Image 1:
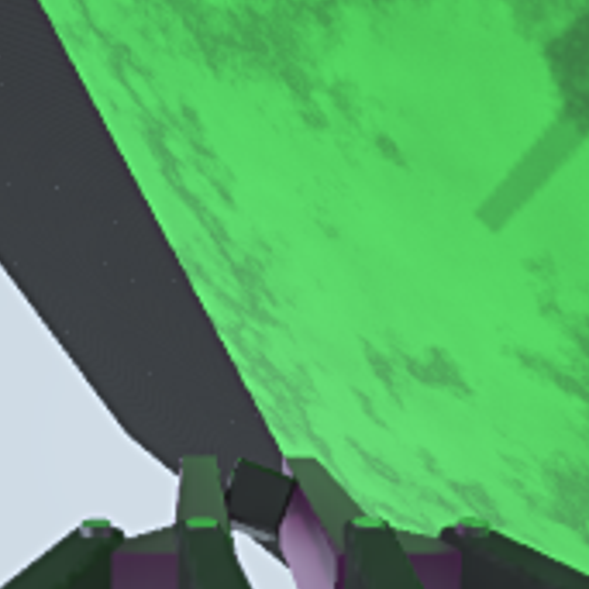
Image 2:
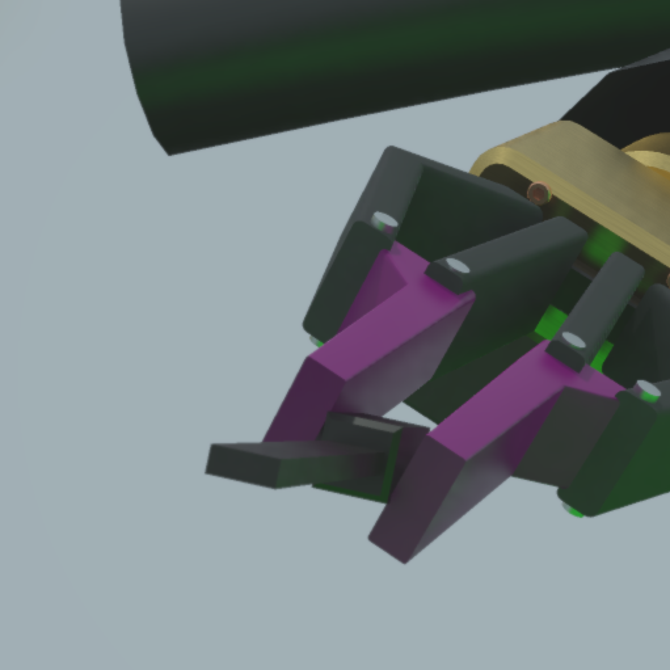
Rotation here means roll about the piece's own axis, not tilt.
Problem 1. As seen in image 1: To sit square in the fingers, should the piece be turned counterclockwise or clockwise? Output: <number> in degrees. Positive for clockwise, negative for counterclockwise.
-21

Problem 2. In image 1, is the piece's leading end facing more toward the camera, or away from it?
Away

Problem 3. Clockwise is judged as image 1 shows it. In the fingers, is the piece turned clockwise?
Yes
